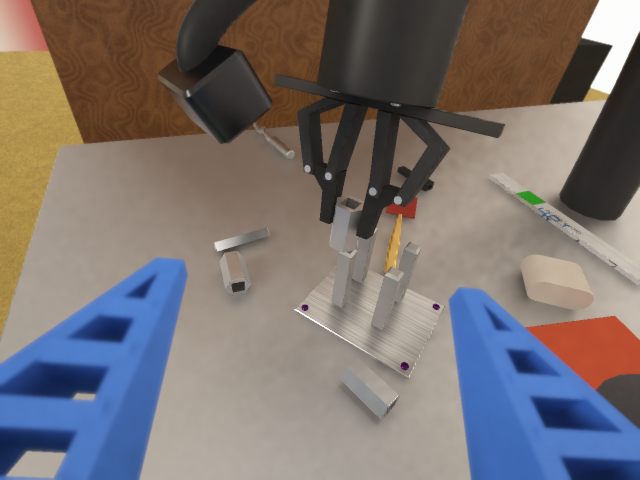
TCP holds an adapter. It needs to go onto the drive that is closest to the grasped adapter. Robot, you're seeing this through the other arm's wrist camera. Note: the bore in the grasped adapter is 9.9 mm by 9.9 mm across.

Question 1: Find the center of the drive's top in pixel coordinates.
(348, 249)

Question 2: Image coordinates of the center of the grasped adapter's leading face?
(342, 243)

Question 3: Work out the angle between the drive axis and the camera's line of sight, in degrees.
49.4°

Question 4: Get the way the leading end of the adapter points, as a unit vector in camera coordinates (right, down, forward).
[-0.12, 0.78, 0.61]

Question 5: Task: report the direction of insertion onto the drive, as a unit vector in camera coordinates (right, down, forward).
[-0.07, 0.76, 0.65]

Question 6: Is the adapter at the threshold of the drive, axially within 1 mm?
No

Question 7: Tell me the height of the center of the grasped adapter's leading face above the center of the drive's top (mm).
4 mm

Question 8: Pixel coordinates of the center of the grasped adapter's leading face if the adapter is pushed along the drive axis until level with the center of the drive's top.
(341, 247)

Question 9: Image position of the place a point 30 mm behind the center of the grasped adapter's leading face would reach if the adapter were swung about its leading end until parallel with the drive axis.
(348, 206)

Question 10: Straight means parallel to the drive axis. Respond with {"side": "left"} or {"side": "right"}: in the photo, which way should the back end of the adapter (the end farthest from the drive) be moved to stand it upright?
{"side": "left"}

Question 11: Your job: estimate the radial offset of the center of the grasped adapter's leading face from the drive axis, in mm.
5 mm
